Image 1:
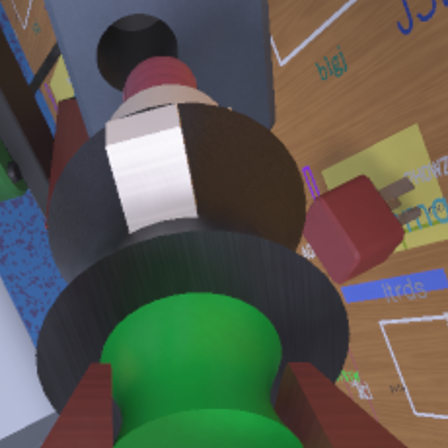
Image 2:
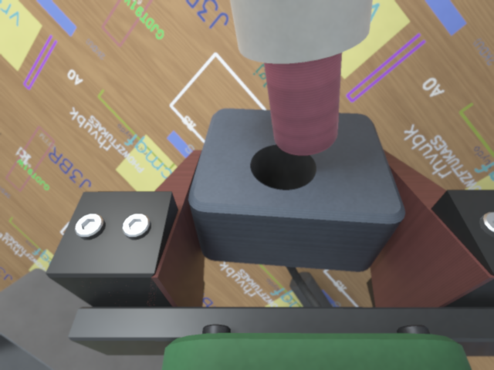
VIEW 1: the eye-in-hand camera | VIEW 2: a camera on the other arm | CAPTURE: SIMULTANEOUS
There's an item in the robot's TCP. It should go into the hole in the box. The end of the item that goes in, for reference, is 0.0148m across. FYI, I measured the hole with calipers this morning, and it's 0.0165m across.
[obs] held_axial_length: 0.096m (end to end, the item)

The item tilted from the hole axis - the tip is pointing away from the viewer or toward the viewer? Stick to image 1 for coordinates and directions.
Away
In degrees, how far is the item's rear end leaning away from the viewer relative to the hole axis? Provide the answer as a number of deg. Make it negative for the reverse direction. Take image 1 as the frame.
-10
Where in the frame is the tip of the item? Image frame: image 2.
(305, 136)
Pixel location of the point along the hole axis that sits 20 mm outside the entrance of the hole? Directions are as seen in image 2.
(291, 92)
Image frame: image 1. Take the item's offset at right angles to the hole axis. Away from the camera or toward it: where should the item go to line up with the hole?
Toward it
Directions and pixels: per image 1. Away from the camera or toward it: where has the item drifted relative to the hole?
Away from it
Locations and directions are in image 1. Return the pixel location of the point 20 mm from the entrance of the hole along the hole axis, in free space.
(141, 120)
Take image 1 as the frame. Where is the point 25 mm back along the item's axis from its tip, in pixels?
(167, 157)
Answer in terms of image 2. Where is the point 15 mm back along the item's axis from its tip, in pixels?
(302, 76)
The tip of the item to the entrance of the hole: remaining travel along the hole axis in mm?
6.8 mm
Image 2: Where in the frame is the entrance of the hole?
(283, 165)
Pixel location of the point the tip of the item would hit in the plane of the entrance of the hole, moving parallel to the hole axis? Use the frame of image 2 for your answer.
(301, 157)
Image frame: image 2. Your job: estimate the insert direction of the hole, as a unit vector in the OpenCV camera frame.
[0.01, 0.67, 0.74]
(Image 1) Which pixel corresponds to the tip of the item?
(159, 93)
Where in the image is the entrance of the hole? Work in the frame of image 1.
(137, 55)
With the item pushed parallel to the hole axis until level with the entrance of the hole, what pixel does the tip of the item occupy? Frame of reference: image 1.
(158, 72)
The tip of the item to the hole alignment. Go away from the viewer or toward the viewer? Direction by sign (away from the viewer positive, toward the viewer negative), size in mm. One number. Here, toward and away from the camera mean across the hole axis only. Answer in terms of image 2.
-3.9
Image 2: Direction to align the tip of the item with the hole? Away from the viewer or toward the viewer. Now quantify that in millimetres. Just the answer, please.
3.9 mm toward
